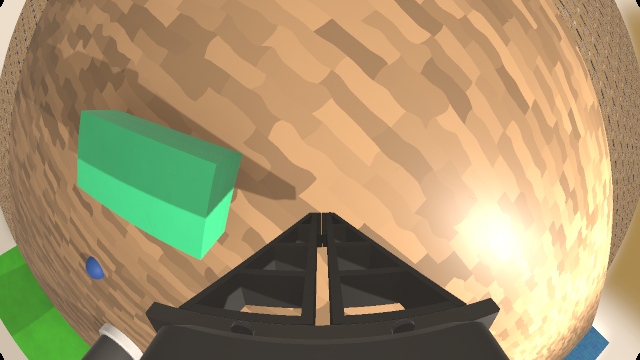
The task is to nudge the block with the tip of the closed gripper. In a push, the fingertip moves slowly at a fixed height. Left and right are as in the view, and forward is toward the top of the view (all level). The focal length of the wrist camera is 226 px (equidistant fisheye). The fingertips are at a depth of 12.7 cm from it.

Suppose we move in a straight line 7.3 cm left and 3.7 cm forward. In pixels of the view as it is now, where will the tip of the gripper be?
[196, 155]

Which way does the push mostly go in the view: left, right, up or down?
left

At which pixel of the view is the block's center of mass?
[143, 171]

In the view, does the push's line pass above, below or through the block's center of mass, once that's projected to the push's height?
Above it

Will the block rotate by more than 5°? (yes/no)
yes
